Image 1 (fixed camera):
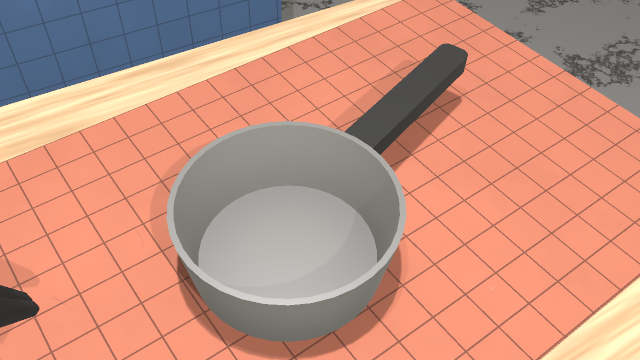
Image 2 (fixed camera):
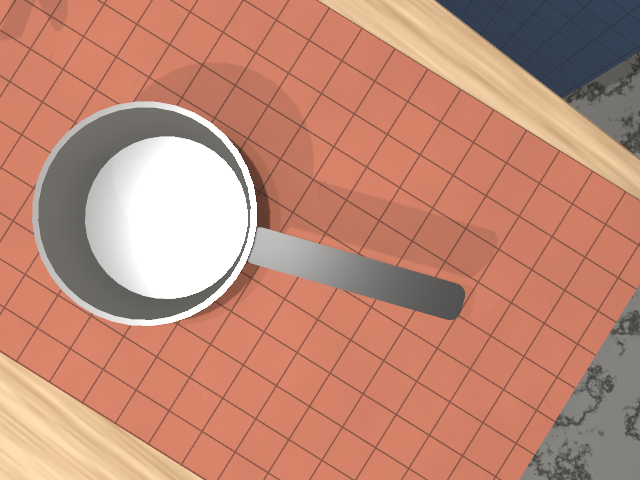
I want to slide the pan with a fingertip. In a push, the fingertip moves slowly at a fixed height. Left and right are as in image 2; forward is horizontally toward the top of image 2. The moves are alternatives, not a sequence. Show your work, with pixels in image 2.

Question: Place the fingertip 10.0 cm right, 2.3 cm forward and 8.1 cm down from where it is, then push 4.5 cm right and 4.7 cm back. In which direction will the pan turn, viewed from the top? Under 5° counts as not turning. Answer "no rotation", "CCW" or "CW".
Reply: Center of mass: (174, 220)
Path: (127, 96) to (198, 169)
Looking along the push, its line passes 3.3 cm left of the center of mass.
Pushing on the left turns it clockwise.
Answer: CW

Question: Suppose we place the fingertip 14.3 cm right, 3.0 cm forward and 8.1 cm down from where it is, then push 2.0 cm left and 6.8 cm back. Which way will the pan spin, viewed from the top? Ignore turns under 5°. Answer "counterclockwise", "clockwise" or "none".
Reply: Center of mass: (174, 220)
Path: (194, 83) to (164, 189)
Looking along the push, its line passes 1.3 cm right of the center of mass.
Pushing on the right turns it counterclockwise.
Answer: counterclockwise

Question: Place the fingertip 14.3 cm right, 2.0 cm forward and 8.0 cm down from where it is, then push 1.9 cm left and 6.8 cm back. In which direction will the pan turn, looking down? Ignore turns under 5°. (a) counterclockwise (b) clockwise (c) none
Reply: Center of mass: (174, 220)
Path: (194, 99) to (164, 205)
Looking along the push, its line passes 1.0 cm right of the center of mass.
Pushing on the right turns it counterclockwise.
Answer: a

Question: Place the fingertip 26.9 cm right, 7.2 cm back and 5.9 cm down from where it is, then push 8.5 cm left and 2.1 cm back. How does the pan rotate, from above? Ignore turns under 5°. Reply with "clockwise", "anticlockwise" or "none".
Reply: Center of mass: (174, 220)
Path: (396, 242) to (255, 277)
Looking along the push, its line passes 4.7 cm left of the center of mass.
Pushing on the left turns it clockwise.
Answer: clockwise
